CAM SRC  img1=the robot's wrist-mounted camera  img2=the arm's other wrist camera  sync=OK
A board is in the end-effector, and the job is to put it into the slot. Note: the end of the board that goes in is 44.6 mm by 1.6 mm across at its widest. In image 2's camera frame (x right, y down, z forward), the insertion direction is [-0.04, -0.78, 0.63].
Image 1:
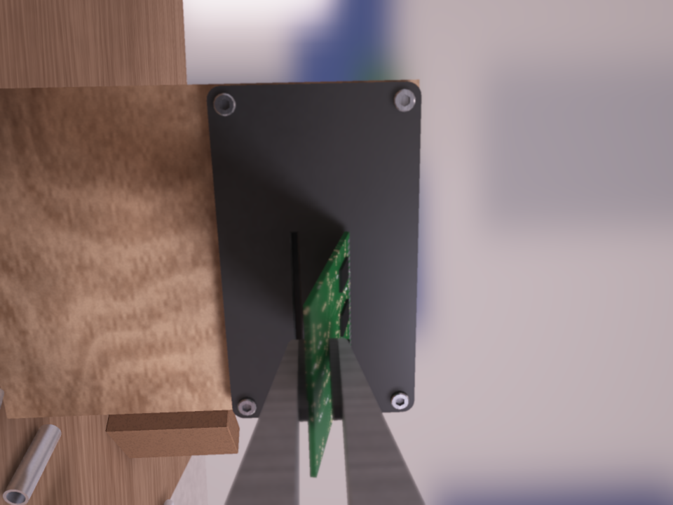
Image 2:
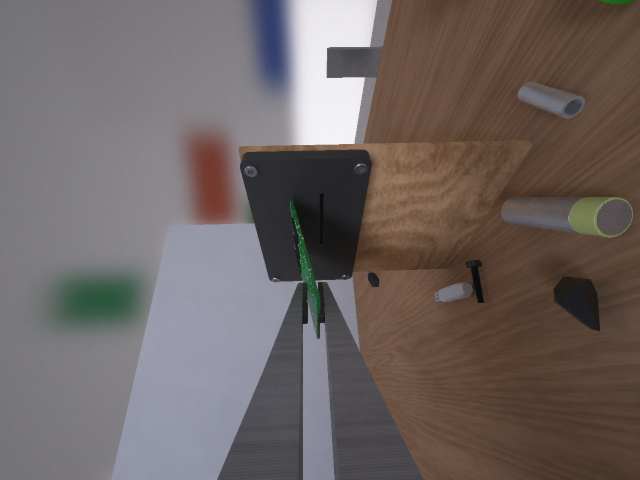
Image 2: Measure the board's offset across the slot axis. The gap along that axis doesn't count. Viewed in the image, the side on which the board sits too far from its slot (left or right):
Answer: Left

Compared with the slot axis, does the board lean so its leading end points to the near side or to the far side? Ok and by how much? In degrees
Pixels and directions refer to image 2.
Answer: 1° to the far side

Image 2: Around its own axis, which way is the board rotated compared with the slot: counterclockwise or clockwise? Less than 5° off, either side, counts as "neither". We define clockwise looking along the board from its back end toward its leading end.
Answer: neither

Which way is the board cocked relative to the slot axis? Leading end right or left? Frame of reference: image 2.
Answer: left

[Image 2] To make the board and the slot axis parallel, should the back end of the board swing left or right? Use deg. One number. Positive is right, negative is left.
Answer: -12
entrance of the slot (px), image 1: (296, 297)
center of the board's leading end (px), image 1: (348, 296)
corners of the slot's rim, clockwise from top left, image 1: (291, 233), (297, 232), (302, 358), (296, 358)
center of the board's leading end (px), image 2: (293, 226)
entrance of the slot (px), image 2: (321, 222)
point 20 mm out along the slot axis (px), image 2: (323, 248)
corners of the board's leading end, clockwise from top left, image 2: (289, 199), (292, 198), (297, 248), (294, 248)
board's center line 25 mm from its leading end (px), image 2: (302, 258)
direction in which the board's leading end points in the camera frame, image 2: [-0.25, -0.75, 0.62]
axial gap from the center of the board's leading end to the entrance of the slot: 0.0018 m
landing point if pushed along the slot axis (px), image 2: (293, 223)
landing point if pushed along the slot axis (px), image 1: (347, 294)

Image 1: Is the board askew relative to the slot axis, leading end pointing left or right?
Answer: right

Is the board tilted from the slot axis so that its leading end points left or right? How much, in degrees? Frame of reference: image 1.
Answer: 12° right
